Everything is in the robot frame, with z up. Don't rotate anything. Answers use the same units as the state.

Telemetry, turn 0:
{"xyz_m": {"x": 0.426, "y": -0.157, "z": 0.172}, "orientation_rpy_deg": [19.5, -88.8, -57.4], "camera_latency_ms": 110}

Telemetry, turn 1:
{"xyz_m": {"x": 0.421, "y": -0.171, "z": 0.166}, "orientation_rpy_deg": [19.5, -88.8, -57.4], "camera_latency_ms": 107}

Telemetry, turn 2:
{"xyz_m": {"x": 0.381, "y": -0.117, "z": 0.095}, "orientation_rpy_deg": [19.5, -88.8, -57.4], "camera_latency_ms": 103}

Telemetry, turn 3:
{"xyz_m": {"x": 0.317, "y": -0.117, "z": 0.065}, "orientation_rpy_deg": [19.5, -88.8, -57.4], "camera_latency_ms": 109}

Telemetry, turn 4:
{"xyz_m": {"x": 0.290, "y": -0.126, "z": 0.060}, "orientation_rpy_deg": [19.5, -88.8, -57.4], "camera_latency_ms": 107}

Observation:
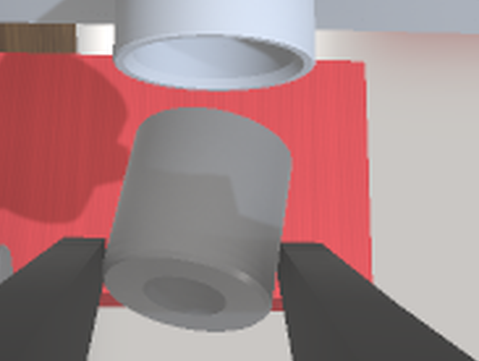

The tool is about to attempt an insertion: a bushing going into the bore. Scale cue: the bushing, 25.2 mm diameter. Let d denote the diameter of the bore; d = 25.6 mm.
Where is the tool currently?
{"x": 0.290, "y": -0.126, "z": 0.060}
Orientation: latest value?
[19.5, -88.8, -57.4]
